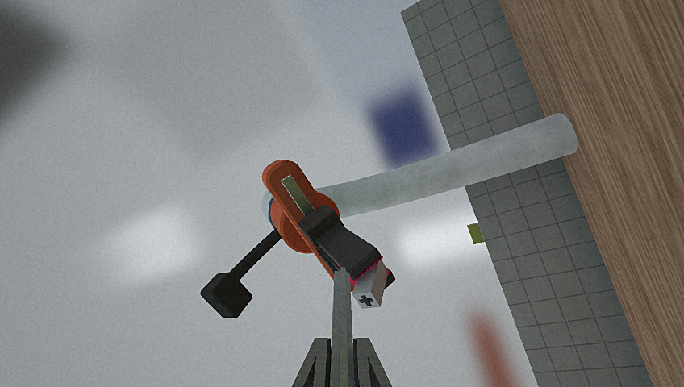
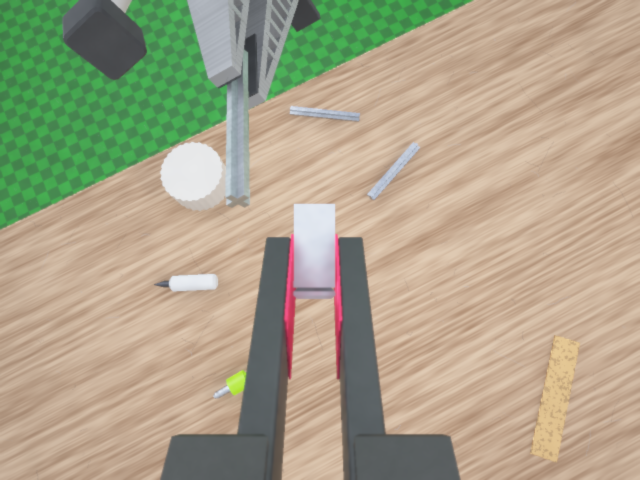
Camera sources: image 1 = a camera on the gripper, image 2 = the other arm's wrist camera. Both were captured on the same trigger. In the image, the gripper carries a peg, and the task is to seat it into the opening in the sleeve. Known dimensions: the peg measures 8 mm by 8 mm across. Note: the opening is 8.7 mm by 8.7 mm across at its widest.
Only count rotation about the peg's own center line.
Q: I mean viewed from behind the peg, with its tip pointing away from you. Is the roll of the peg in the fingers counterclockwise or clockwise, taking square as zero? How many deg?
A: clockwise, 9.5°
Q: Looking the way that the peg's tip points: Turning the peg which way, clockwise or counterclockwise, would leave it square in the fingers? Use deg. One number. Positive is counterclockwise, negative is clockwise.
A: 9.5
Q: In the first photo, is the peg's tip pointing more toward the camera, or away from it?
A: away
